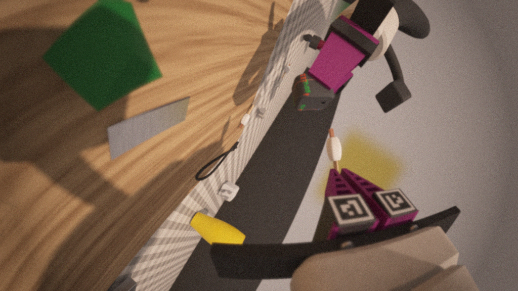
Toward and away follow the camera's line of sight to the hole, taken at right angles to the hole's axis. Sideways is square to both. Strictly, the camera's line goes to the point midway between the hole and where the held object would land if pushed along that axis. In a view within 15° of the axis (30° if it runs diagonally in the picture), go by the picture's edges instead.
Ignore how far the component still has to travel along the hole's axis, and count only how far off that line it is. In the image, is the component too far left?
No
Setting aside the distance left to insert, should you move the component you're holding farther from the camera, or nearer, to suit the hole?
Farther
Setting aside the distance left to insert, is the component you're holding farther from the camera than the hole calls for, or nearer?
Nearer
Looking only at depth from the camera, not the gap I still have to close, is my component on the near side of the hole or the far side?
It's on the near side.
